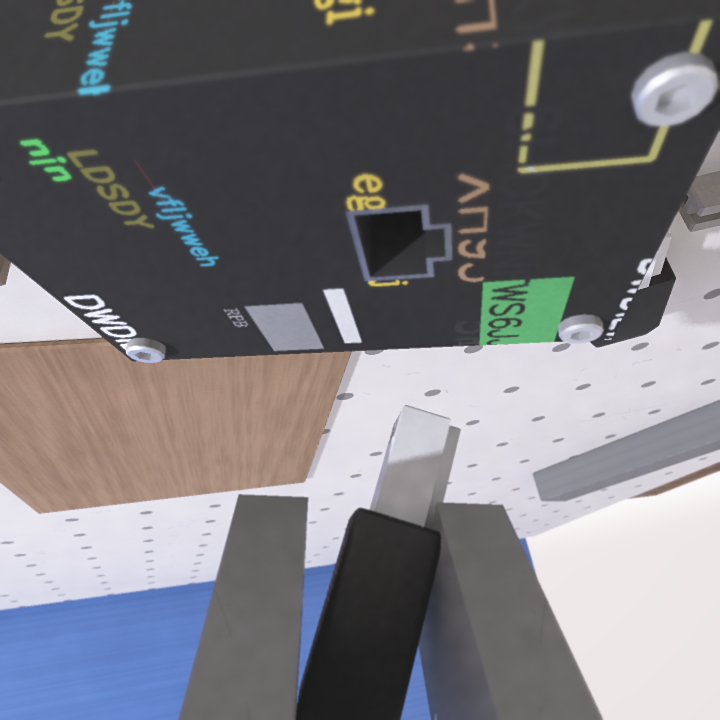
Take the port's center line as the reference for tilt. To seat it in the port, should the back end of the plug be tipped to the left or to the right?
right

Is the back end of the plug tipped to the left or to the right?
left

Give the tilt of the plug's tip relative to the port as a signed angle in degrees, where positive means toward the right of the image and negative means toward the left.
+15°

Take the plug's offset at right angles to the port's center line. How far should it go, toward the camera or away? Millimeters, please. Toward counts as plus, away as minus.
+27 mm

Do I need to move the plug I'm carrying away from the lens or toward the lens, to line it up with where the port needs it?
I need to move it toward the lens.

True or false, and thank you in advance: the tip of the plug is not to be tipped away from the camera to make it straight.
False

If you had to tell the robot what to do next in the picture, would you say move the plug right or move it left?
I'd say move it left.

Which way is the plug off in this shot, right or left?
It's off to the right.
